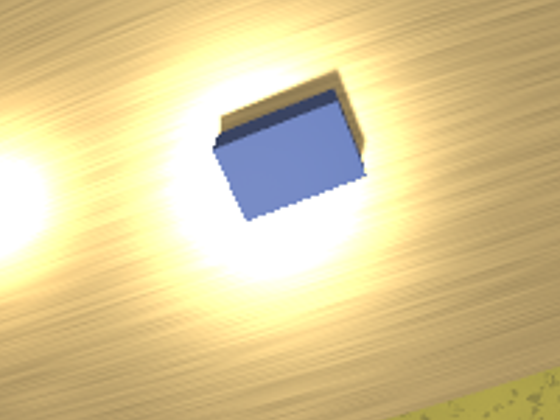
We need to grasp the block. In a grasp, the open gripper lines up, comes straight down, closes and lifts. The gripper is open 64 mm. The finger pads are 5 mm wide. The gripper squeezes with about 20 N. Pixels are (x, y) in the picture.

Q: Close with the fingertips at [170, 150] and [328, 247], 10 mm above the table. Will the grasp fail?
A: Yes.
